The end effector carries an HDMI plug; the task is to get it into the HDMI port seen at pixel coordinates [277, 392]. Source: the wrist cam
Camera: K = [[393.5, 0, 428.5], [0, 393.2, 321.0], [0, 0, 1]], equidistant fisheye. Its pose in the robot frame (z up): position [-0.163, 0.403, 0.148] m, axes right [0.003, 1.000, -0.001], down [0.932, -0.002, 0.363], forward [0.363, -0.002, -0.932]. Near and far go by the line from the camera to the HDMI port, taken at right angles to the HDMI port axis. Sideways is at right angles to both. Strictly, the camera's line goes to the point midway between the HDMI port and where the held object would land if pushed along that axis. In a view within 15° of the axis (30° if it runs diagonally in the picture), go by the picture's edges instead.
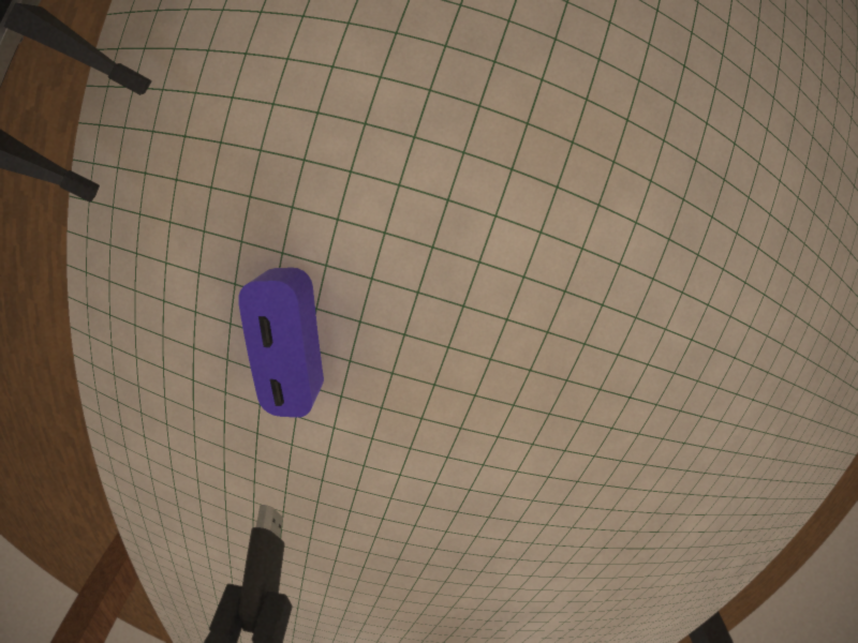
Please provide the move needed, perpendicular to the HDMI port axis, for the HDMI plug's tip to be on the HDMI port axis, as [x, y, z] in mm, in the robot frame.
[-12.7, -15.4, 0.0]

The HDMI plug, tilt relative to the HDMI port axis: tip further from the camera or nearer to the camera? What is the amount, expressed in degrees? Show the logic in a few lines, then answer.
If it were straight, the HDMI plug would be seen about 54° from end-on
It's seen about 73° from end-on
Its tail end leans 73 - 54 = 19° further from the camera, so its tip points nearer to the camera
=> nearer, 19°

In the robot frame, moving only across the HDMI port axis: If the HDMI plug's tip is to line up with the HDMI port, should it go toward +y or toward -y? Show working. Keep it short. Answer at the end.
Move to the right ≈ -19.8 mm, along [0.54, 0.84, 0.00]
Move further from the camera ≈ -2.5 mm, along [0.84, -0.54, 0.00]
y: -19.8 × 0.84 + -2.5 × -0.54 = -15.3 mm
=> -y

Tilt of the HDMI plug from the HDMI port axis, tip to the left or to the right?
left

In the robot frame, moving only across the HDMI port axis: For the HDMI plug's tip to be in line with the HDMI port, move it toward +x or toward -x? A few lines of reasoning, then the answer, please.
Move to the right ≈ -19.8 mm, along [0.54, 0.84, 0.00]
Move further from the camera ≈ -2.5 mm, along [0.84, -0.54, 0.00]
x: -19.8 × 0.54 + -2.5 × 0.84 = -12.8 mm
=> -x

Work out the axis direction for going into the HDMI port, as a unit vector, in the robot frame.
[0.00, 0.00, -1.00]

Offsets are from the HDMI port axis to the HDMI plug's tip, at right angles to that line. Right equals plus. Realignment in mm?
-19.8 mm

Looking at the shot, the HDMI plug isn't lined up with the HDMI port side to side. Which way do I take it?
Left

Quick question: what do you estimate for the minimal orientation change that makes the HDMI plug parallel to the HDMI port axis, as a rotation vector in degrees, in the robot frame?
[1, -22, 0]

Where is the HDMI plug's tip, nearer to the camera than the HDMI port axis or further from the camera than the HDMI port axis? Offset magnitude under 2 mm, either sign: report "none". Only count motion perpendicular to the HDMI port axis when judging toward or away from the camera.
further

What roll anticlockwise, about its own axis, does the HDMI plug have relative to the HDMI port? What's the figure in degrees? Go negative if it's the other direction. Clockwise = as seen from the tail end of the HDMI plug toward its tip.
1

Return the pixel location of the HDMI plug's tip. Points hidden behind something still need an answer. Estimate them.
(272, 511)

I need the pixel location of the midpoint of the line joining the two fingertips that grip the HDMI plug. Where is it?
(259, 594)

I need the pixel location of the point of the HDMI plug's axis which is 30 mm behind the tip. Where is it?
(260, 592)

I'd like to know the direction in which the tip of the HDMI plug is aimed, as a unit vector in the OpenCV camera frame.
[-0.02, -0.68, 0.73]

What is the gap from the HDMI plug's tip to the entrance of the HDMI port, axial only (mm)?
60.0 mm

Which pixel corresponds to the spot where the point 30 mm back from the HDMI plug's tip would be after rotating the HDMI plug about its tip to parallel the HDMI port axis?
(246, 580)

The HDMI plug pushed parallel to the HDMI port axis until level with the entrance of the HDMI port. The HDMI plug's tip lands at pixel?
(312, 417)
